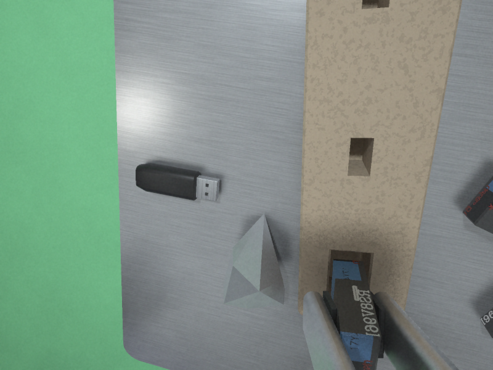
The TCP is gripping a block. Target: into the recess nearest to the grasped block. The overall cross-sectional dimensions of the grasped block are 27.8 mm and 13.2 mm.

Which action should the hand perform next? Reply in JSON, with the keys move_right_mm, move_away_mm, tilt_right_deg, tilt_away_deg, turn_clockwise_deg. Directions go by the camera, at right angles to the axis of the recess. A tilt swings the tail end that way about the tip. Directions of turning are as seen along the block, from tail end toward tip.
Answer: {"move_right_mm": 1.4, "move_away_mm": -0.1, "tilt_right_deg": 0, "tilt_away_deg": 0, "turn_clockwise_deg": 0}

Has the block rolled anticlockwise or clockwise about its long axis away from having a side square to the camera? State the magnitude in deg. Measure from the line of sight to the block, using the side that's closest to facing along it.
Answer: Clockwise, 11°

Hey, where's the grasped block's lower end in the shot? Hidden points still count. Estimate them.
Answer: (345, 283)

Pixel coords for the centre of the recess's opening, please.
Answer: (348, 281)

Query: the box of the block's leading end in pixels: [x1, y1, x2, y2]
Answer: [331, 259, 361, 306]

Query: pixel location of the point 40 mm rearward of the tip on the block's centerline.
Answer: (355, 354)

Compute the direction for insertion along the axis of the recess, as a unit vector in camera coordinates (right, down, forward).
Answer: [0.20, -0.36, 0.91]

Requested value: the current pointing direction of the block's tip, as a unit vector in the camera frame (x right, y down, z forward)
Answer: [0.20, -0.36, 0.91]

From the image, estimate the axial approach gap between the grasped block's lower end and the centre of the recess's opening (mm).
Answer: 1.4 mm

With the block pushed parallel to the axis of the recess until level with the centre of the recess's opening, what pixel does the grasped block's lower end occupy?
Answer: (345, 281)

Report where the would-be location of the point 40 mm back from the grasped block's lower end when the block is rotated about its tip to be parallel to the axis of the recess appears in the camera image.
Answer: (355, 354)
